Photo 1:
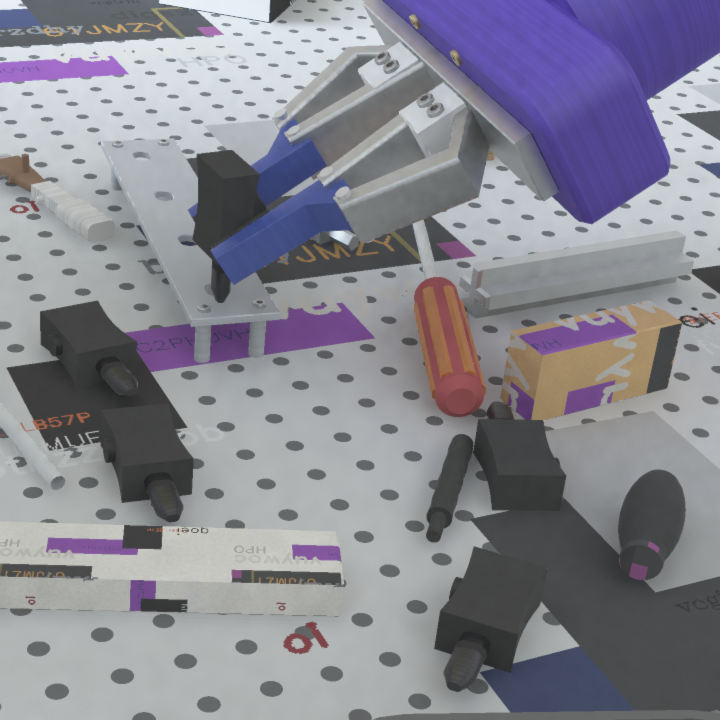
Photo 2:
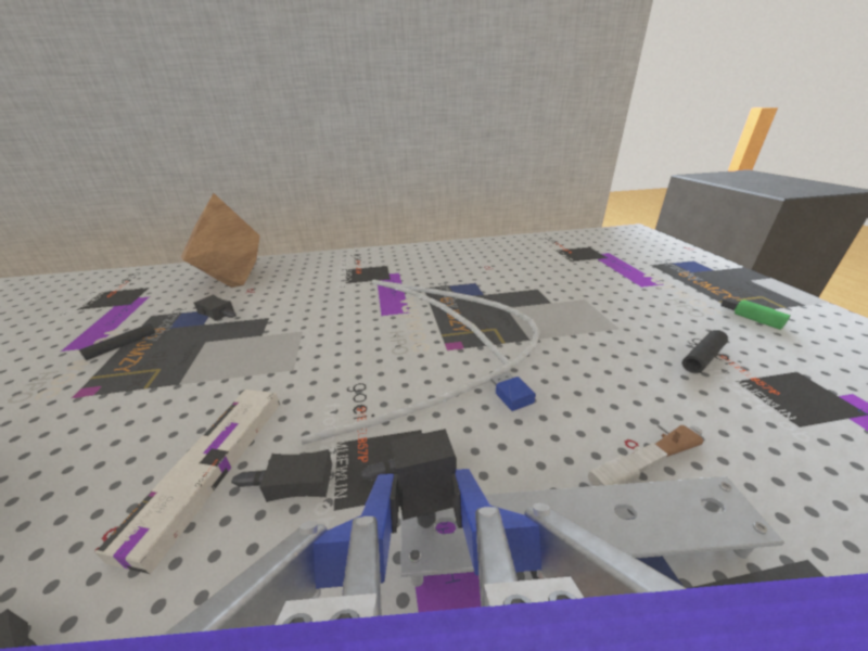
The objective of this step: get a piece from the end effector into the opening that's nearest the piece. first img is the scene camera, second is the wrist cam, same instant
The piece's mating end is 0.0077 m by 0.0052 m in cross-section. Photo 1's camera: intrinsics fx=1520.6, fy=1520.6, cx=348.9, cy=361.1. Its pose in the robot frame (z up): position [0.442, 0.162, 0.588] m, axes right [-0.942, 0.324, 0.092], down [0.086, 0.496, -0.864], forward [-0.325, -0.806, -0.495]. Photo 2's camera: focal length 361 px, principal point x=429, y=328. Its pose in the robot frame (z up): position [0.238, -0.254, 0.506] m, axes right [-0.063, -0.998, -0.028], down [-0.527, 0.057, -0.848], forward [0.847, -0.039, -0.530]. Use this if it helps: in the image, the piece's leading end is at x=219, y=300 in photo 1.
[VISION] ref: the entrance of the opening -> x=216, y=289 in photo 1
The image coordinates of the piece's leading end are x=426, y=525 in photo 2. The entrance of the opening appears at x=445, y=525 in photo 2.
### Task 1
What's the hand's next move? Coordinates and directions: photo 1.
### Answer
Twist the piece 10.1° clockwise, as seen from its top. Shift the piece 1 mm to the left and 8 mm further from the camera. Then guide it straight in.
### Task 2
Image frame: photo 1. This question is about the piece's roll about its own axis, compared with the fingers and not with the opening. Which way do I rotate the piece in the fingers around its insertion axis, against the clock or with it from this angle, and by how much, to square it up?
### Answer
With the clock, 10.1°
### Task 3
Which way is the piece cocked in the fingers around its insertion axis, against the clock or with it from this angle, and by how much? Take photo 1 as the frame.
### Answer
Against the clock, 10.1°
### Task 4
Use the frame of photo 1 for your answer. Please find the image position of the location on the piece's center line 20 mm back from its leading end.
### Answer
x=223, y=244
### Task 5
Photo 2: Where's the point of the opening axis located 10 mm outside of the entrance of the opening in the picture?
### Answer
x=445, y=511
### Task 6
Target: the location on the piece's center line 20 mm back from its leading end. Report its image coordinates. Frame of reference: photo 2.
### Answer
x=425, y=495
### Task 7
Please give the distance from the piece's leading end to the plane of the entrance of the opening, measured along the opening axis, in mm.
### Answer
0 mm
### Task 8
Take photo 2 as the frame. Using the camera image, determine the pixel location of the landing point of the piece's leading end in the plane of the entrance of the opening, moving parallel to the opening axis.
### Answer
x=426, y=525
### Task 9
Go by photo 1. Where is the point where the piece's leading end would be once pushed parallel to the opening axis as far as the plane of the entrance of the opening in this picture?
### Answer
x=219, y=300
